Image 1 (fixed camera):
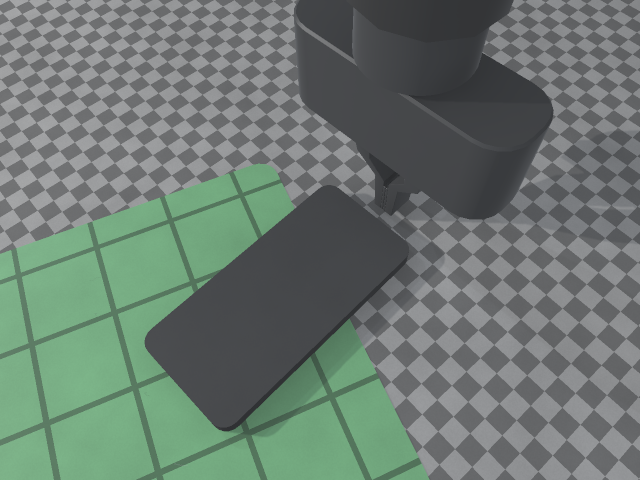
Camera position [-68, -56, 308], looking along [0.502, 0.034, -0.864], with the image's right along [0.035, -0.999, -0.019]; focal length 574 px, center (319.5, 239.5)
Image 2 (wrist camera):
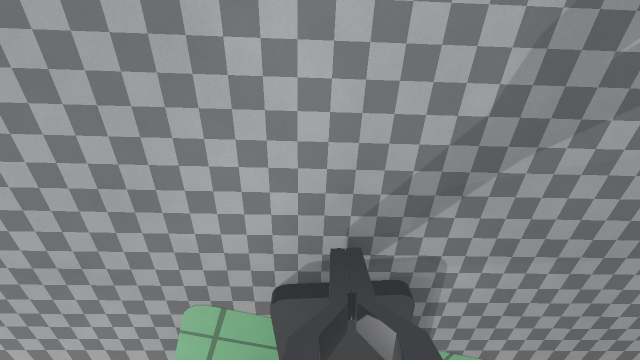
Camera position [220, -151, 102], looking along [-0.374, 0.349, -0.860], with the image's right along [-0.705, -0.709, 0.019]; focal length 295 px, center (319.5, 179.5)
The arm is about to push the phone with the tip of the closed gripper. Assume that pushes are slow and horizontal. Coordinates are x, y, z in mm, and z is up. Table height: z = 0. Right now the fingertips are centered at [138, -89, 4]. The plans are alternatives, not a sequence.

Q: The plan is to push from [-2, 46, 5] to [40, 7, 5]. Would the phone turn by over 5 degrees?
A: No

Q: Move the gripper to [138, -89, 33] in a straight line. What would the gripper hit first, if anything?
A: Nothing

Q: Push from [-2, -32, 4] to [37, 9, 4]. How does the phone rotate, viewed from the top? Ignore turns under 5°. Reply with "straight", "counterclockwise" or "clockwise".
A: clockwise

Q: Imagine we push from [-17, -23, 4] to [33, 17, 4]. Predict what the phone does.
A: It slides, and turns clockwise by about 25° (seen from above).

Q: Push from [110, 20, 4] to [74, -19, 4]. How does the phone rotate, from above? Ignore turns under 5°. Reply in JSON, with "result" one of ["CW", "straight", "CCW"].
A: {"result": "straight"}
